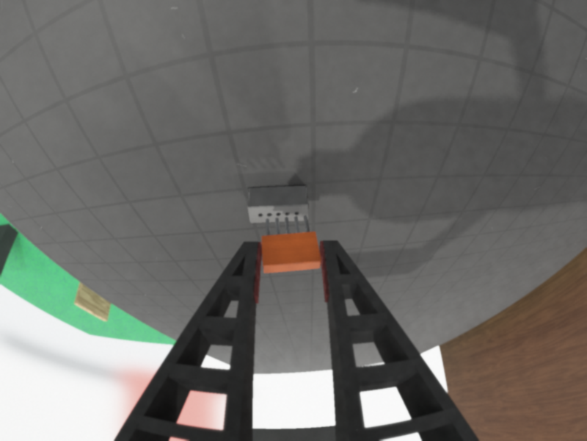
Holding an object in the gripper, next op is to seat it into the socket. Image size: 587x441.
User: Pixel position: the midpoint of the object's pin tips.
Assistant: (286, 218)

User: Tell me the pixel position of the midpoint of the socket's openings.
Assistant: (278, 214)

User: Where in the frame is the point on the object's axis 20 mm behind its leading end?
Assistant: (291, 264)

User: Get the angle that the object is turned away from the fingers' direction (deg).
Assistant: 7°

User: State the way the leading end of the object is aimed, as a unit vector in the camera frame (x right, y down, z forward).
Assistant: [-0.10, -0.75, 0.65]

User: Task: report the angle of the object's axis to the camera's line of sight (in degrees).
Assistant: 48°

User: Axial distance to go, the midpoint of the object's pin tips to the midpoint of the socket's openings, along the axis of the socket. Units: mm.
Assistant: 4.7 mm

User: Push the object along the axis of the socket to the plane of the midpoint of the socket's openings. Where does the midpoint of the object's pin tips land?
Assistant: (285, 208)

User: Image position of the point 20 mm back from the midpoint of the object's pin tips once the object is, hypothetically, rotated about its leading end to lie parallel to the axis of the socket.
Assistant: (288, 264)

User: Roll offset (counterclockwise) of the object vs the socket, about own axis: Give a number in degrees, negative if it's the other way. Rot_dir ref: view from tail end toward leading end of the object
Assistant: 0

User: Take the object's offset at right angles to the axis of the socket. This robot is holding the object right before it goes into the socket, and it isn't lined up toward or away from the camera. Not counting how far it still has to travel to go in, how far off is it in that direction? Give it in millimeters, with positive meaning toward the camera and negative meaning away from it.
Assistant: +3.0 mm

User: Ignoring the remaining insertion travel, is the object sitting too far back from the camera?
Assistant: No.

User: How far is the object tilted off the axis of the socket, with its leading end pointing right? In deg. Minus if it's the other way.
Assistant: -3

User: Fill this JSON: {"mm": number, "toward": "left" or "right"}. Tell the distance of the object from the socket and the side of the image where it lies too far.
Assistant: {"mm": 2.9, "toward": "right"}

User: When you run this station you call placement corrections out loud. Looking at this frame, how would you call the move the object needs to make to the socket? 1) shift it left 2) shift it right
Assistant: 1
